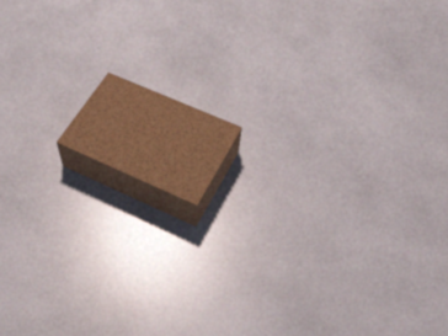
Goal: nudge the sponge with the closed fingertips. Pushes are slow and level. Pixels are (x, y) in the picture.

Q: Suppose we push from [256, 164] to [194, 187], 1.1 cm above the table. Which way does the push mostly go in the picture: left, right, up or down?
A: left

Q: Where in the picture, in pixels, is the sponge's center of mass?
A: [150, 146]

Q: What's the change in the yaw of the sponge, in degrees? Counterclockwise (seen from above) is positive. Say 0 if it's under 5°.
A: -21
